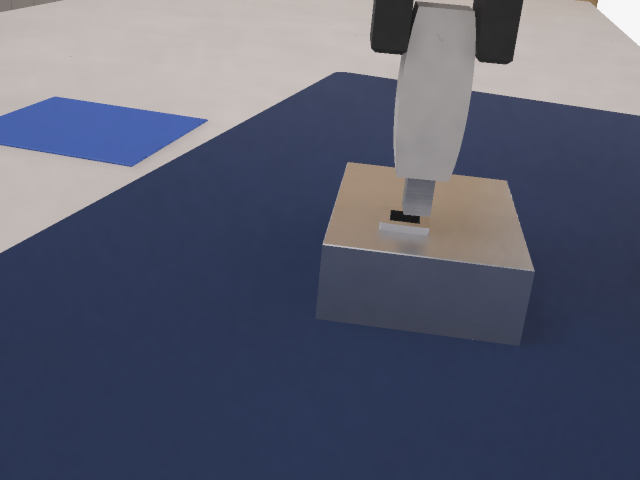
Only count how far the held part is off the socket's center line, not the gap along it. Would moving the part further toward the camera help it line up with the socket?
No
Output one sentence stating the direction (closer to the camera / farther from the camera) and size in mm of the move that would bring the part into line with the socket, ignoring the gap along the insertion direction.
Move it 3.8 mm farther from the camera.
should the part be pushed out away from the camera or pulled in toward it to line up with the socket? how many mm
pushed out away from the camera, 3.8 mm
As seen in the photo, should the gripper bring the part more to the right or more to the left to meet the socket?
It should bring it more to the left.
